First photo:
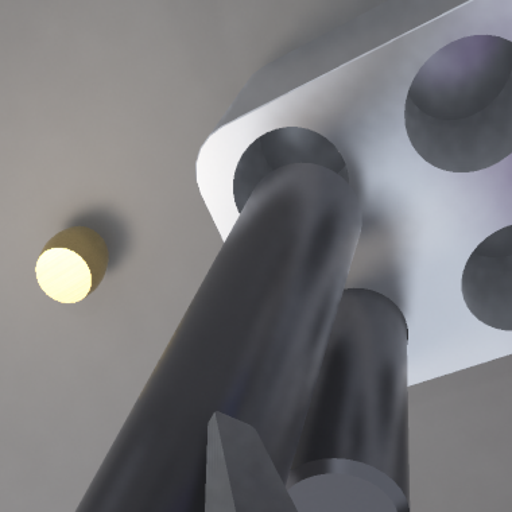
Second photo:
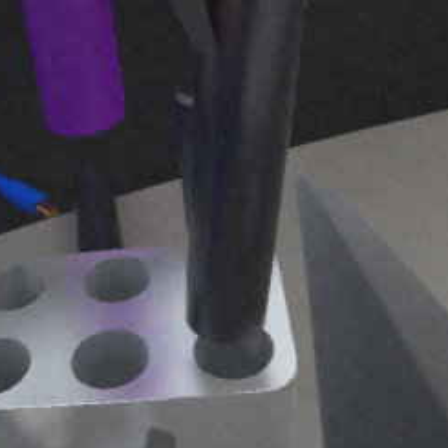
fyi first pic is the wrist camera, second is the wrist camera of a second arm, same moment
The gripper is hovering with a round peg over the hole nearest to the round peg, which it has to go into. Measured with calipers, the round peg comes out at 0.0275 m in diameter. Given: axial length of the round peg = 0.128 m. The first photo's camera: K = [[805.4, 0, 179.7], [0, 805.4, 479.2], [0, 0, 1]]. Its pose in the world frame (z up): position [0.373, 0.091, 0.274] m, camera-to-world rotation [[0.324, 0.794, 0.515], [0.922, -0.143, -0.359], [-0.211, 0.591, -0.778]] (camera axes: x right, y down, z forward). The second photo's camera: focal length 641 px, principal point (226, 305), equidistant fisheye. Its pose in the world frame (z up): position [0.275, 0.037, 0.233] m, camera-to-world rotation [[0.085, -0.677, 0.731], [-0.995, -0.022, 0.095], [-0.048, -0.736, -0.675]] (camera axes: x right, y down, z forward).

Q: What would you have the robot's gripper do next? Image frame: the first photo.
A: Tilt the round peg's back end 3° right and 6° closer to the camera, pivoting on its tip. Move the round peg 5 mm left and 3 mm closer to the camera. Then push it straight in.
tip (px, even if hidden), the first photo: (304, 217)
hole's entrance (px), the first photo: (290, 188)
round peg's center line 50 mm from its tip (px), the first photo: (258, 326)
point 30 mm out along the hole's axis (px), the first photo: (275, 231)
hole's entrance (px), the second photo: (233, 348)
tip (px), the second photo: (225, 320)
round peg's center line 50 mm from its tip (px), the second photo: (235, 192)
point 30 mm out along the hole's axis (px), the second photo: (229, 282)
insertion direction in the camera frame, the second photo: [0.05, 0.74, 0.68]
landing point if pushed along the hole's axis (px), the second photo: (226, 337)
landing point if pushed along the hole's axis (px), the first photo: (307, 206)
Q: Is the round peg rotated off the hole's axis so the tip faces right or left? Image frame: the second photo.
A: left
